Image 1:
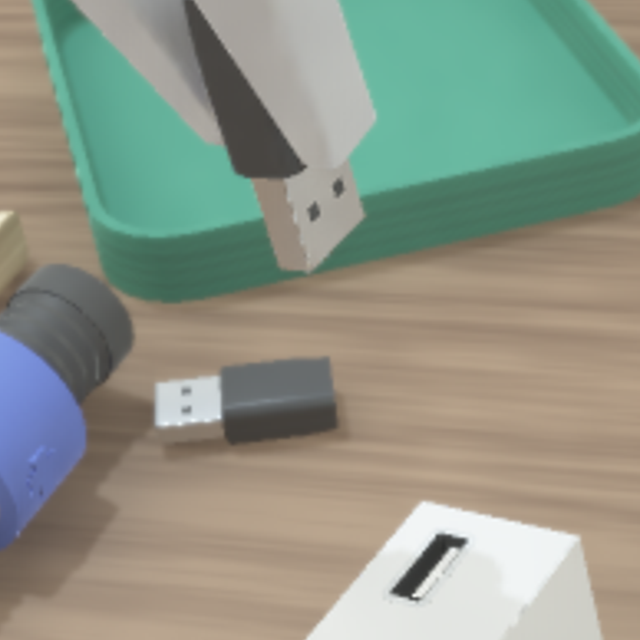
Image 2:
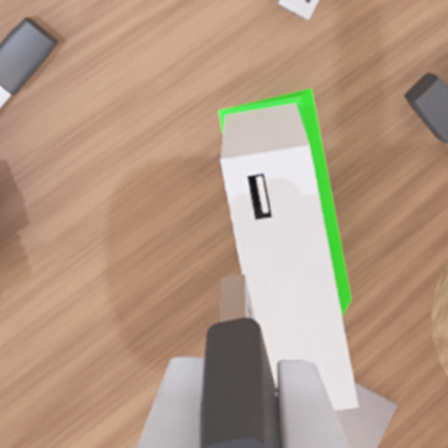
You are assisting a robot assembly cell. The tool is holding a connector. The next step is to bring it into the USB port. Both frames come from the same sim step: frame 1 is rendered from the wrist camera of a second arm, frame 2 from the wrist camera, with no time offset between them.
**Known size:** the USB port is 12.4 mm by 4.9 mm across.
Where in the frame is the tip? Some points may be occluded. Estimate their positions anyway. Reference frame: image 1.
x=323, y=243
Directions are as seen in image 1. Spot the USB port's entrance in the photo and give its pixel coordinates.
x=429, y=566
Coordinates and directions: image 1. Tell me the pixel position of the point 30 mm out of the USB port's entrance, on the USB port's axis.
x=372, y=376
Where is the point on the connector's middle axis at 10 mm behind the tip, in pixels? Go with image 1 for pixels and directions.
x=299, y=164
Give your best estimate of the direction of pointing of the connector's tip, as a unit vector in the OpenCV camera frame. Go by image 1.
[0.25, 0.77, 0.58]
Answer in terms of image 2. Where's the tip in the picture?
x=240, y=306
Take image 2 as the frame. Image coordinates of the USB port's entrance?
x=259, y=196
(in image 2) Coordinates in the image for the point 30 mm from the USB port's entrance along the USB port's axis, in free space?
x=264, y=266
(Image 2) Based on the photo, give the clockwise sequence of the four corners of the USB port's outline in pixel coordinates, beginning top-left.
x=246, y=175, x=264, y=172, x=272, y=217, x=254, y=220
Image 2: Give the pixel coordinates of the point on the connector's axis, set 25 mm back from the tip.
x=241, y=438
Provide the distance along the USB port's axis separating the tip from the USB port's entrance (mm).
46 mm
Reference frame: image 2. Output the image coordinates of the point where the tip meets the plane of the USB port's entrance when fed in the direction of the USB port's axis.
x=241, y=187
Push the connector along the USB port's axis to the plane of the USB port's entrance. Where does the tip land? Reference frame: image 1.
x=415, y=543
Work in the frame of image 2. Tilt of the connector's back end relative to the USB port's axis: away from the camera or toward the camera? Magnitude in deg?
away, 0.1°
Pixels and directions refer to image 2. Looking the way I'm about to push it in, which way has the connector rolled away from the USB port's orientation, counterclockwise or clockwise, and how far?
Counterclockwise, 3.1°.
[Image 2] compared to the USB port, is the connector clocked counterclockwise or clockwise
counterclockwise
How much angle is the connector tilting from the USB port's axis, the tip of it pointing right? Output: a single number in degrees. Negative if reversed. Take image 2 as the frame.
-0.5
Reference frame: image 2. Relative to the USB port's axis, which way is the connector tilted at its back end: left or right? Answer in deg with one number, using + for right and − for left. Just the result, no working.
0.5
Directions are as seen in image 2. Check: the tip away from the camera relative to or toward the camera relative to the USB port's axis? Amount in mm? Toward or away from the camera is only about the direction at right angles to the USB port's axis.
toward, 2 mm
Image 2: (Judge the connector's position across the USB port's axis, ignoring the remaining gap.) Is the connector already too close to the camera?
Yes
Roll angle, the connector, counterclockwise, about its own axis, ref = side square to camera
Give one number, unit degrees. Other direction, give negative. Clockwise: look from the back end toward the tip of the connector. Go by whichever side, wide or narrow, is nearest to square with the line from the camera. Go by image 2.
13.4
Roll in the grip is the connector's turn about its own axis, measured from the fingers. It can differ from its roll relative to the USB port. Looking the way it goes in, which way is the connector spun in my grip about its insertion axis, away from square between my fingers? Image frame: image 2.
Counterclockwise
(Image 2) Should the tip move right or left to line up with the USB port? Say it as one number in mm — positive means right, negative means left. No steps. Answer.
5
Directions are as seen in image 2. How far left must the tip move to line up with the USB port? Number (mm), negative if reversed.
-5
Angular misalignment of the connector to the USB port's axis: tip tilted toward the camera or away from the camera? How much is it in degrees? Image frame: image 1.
away, 0.4°
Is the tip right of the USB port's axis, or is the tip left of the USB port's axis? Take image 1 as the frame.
left
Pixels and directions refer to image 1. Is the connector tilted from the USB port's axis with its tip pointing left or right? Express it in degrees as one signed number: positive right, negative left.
-0.2
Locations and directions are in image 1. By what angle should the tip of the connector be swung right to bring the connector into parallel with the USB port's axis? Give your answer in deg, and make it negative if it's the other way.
0.2
